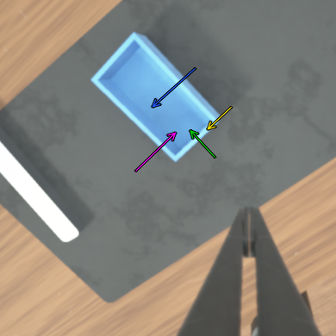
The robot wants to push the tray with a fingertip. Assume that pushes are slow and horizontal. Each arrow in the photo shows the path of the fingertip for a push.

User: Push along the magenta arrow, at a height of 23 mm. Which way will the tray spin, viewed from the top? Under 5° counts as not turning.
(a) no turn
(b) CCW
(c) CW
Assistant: b
